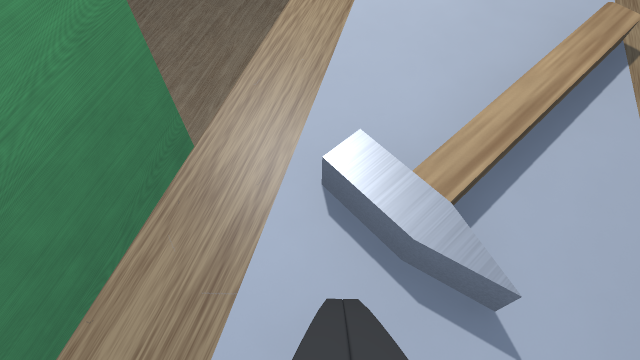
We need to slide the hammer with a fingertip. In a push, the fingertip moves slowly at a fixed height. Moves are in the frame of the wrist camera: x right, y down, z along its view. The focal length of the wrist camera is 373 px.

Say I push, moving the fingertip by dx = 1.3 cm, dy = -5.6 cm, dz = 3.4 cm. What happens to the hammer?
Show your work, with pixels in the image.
The push goes from (342, 304) to (362, 179).
In the image, it goes mostly up.
The center of mass is at (419, 192).
The push's line passes left of the center of mass.
Pushing up, left of the center of mass, turns it clockwise.
Answer: It slides, and turns clockwise by about 15° (seen from above).
